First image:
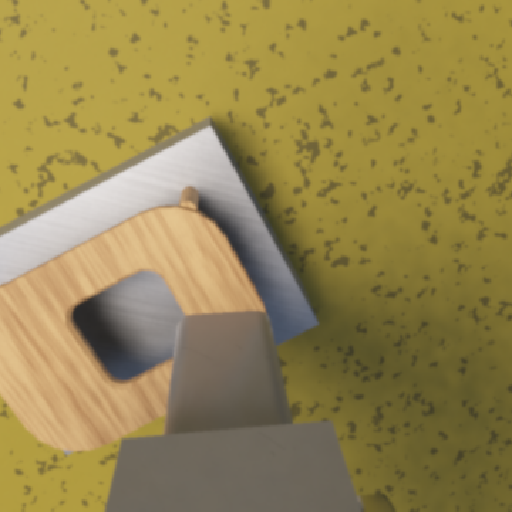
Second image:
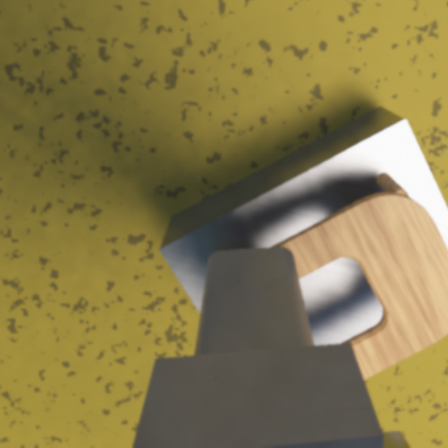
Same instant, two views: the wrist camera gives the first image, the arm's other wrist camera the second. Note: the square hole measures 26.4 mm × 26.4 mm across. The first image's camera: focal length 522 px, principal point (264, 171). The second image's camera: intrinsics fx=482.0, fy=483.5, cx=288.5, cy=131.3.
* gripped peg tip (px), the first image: (225, 354)
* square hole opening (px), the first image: (134, 330)
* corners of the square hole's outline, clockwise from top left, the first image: (61, 313), (153, 265), (203, 346), (115, 392)
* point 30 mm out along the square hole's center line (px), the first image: (112, 404)
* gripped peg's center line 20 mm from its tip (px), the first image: (227, 402)
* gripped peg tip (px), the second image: (252, 288)
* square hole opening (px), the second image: (332, 309)
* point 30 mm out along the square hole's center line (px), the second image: (356, 382)
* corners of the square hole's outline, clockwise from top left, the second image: (272, 295), (353, 252), (390, 323), (312, 364)
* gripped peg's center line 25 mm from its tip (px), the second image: (254, 344)
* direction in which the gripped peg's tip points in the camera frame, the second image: [-0.10, -0.21, 0.97]
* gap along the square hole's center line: 0.0 cm
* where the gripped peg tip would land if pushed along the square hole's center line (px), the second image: (252, 288)
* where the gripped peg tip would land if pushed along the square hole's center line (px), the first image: (225, 354)

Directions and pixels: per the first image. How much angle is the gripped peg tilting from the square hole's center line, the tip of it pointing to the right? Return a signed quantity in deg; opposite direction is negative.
0.0

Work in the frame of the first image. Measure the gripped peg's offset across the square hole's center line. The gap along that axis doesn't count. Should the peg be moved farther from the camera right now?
No

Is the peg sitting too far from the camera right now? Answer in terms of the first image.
Yes

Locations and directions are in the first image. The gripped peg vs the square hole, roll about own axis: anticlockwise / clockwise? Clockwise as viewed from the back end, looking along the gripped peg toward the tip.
clockwise

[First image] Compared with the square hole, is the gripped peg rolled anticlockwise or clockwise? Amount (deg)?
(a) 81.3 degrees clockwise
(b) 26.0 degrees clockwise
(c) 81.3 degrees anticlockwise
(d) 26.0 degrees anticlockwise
b

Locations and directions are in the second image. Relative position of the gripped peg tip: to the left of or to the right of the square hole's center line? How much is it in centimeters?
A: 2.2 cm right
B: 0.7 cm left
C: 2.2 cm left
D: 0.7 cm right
C
